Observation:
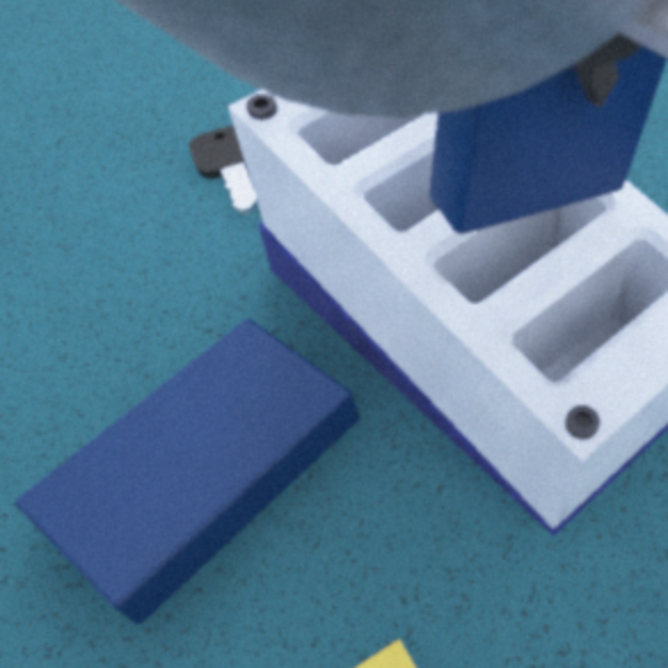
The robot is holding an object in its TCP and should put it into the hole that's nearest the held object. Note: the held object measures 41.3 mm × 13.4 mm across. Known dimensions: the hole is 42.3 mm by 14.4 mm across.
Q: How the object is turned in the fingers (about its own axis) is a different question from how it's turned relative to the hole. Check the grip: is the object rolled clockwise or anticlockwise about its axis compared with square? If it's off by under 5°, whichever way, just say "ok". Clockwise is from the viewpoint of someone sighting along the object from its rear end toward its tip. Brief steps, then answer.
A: Across its tip, its midline runs from [444, 215] to [605, 173]
Square in the fingers, that would run from [477, 244] to [573, 150]
So it's rolled about 28° clockwise
Answer: clockwise
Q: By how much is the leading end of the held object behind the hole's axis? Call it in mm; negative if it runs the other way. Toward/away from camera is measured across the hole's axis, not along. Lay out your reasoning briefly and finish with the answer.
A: Tip at [529, 193], hole at [524, 229]
Gap along the axis ≈ 13.0 mm
Pushed straight in, it lands at [523, 231]
Its miss has a component of 1.8 px toward the viewer
Scale that way ≈ 3.59 px/mm
Offset = 1.8 / 3.59 = 0.5 mm
Answer: -0.5
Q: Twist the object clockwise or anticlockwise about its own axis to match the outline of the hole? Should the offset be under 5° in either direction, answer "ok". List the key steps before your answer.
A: Across its tip, its midline runs from [444, 215] to [605, 173]
Matched to the hole, that would run from [458, 230] to [591, 161]
So it's rolled about 14° clockwise
Answer: anticlockwise
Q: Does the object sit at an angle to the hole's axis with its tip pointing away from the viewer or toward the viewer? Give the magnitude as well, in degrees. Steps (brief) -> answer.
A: If it were straight, the object would be seen about 40° from end-on
It's seen about 50° from end-on
Its rear end leans 50 - 40 = 10° away from the viewer, so its tip points toward the viewer
Answer: toward, 10°
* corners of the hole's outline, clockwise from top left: [429, 258], [568, 165], [611, 203], [474, 302]
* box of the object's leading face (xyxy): [431, 157, 619, 235]
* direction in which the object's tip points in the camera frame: [-0.19, 0.62, 0.76]
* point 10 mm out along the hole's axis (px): [528, 201]
